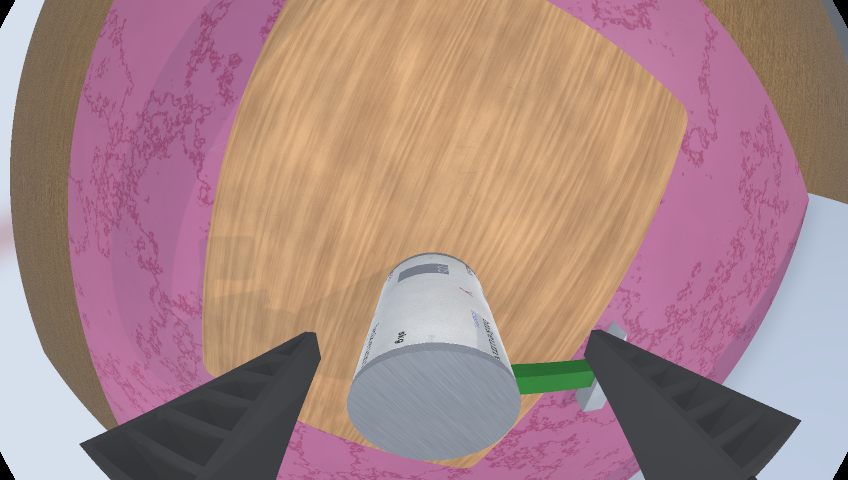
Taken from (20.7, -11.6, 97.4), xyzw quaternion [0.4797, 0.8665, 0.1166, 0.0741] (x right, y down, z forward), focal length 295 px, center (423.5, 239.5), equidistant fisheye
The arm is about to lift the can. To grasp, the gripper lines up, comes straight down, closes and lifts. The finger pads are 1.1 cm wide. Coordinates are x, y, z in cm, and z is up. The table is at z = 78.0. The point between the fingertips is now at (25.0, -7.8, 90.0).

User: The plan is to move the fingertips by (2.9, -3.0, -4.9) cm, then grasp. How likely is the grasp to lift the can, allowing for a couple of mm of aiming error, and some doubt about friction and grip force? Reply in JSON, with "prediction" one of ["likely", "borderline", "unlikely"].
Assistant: {"prediction": "unlikely"}
